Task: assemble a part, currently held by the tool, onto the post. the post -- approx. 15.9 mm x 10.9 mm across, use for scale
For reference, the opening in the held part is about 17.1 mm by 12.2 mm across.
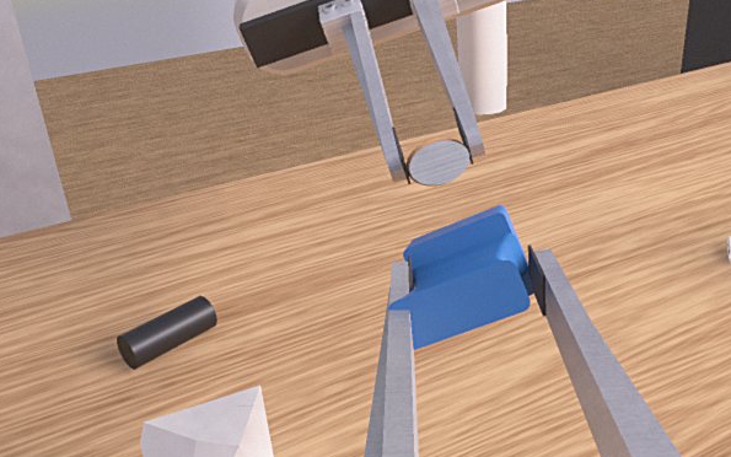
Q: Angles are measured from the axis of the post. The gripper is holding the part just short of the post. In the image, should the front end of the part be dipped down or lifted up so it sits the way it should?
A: down
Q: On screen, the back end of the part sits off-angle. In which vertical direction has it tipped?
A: Down
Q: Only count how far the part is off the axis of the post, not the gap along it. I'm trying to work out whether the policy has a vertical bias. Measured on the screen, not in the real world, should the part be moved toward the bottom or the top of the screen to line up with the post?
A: Top
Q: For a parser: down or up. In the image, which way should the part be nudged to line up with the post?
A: up
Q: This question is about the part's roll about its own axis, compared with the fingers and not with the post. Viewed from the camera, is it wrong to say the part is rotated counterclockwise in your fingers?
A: No
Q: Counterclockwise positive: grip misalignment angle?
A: +18°
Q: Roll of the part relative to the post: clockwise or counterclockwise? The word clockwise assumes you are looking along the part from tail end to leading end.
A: Counterclockwise
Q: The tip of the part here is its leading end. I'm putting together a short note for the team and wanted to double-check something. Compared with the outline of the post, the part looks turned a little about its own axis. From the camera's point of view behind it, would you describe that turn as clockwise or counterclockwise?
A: Counterclockwise
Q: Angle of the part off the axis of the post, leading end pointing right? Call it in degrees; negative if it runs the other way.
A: 8
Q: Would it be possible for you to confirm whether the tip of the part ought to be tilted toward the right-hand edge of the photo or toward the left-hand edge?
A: It ought to be tilted toward the left-hand edge.
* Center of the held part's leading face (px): (471, 259)
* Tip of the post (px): (439, 162)
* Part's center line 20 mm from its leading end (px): (465, 278)
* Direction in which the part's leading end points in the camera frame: [0.20, -0.17, 0.96]
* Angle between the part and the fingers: 15 degrees
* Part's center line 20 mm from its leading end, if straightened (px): (477, 272)
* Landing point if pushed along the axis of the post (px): (469, 256)
